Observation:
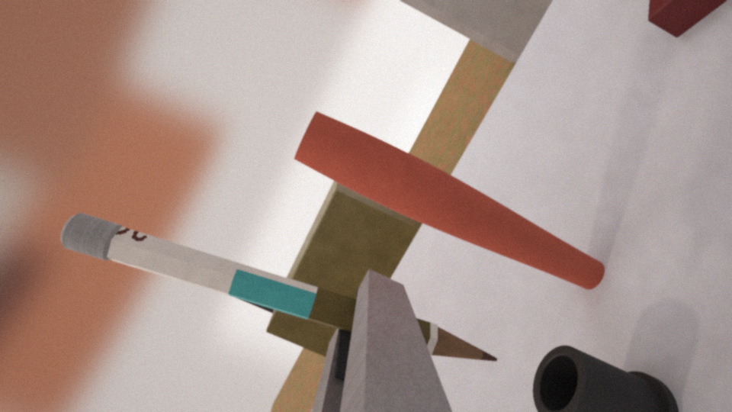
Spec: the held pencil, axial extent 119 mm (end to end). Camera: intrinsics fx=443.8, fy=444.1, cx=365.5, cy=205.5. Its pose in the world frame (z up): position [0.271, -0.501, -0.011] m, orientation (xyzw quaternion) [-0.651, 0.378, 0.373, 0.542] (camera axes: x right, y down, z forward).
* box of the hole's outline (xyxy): [538, 355, 576, 410]
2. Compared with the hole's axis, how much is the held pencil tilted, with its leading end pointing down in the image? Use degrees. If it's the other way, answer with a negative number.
-6
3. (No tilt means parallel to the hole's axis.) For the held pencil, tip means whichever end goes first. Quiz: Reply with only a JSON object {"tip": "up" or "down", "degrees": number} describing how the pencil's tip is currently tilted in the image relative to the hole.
{"tip": "up", "degrees": 6}
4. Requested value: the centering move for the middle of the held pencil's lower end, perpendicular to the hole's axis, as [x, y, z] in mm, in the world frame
[0.1, 4.0, 0.0]
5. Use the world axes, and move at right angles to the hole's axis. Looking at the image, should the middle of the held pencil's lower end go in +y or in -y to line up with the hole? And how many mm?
4.0 mm +y
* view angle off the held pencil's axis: 63°
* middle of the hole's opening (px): [556, 381]
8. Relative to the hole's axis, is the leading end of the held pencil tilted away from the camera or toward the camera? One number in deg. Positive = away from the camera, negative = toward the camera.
-3
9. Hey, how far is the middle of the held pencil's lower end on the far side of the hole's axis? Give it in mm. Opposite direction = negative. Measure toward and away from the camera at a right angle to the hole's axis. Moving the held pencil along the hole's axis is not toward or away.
-3.9
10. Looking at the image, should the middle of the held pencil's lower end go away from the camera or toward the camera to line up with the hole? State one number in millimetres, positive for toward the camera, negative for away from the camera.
-3.9
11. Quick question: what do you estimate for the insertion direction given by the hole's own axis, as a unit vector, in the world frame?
[0.00, 0.00, -1.00]
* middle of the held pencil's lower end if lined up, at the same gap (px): [491, 352]
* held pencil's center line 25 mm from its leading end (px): [414, 334]
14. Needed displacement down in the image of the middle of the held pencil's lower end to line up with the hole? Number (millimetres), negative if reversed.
-1.2
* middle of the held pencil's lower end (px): [496, 359]
